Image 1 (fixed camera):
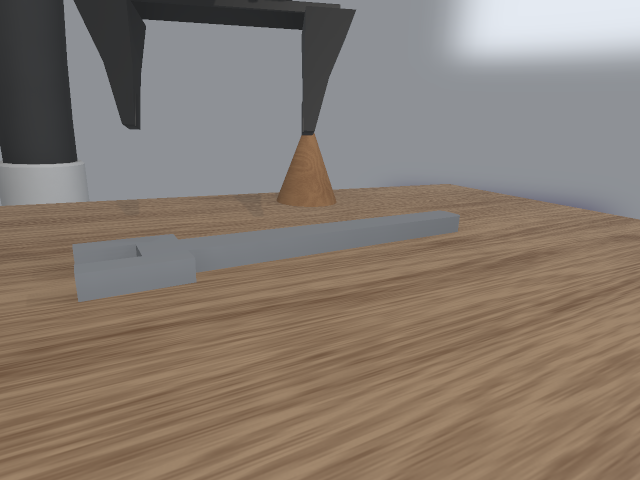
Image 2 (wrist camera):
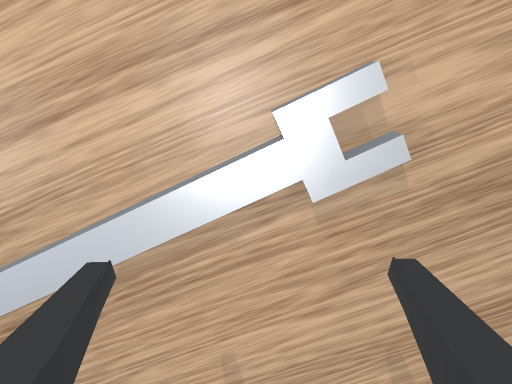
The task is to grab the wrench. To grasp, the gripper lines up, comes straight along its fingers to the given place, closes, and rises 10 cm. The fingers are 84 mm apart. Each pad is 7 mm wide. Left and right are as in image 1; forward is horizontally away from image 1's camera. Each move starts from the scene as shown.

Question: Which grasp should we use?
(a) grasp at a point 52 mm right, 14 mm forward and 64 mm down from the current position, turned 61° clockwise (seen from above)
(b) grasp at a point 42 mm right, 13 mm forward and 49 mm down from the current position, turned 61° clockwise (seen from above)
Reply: (a)

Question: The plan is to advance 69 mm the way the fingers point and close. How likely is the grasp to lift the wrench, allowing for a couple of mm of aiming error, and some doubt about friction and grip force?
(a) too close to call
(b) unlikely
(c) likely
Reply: b

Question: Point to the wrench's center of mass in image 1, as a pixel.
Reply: [295, 241]

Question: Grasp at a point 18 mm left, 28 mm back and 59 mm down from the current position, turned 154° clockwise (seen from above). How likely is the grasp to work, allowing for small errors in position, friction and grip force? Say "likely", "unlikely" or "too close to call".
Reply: unlikely

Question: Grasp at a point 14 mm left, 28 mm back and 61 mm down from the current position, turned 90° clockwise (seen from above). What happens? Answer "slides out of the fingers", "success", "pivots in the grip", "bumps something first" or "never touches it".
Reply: pivots in the grip

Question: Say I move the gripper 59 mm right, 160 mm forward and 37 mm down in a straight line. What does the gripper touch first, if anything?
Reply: Nothing

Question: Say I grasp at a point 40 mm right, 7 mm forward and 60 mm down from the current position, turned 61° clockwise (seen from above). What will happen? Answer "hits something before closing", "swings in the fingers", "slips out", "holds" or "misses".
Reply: holds

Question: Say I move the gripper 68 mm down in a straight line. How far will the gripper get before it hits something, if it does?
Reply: About 56 mm

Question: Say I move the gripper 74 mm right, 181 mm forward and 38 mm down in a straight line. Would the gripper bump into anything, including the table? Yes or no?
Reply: Yes

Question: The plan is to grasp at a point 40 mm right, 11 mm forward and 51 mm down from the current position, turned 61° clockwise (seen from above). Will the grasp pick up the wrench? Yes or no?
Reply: No

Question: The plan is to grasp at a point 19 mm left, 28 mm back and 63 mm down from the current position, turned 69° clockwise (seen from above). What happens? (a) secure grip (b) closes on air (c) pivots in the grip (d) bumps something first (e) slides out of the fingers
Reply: c

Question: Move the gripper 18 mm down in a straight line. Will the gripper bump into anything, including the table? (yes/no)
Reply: no
